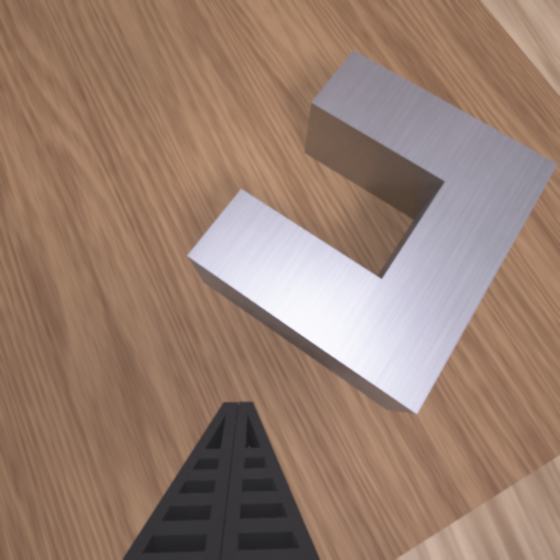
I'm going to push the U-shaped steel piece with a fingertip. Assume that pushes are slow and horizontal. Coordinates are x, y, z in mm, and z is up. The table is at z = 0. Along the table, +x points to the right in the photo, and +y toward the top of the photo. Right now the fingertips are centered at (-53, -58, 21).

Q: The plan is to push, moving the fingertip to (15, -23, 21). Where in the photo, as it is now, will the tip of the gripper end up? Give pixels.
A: (443, 308)

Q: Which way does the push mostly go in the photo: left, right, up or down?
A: right

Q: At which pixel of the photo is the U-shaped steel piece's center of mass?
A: (382, 234)

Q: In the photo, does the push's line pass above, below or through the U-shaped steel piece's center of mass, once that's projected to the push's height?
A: Below it

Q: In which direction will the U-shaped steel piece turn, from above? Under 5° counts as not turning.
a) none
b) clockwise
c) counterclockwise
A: c
